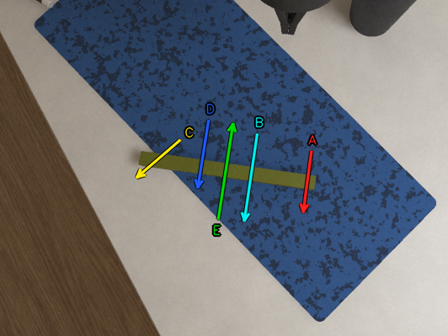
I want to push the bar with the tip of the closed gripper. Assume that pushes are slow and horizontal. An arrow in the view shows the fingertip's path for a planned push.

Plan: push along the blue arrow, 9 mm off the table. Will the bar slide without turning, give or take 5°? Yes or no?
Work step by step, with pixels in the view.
The push goes from (208, 120) to (197, 187).
In the view, it goes mostly down.
The center of mass is at (227, 170).
The push's line passes left of the center of mass.
Pushing down, left of the center of mass, turns it counterclockwise.
Answer: No
